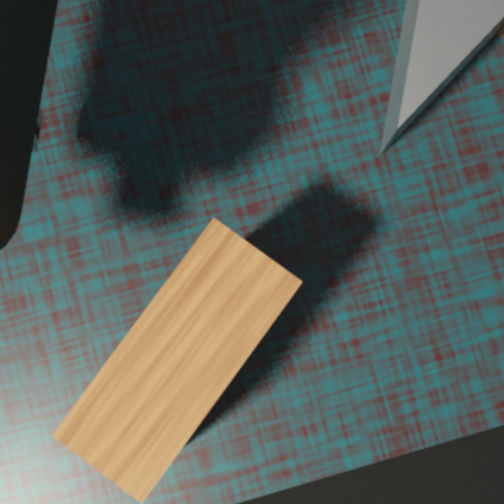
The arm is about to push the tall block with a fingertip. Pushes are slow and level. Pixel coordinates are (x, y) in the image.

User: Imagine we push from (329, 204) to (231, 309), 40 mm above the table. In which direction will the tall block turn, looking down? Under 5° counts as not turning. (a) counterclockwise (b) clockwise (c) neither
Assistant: c
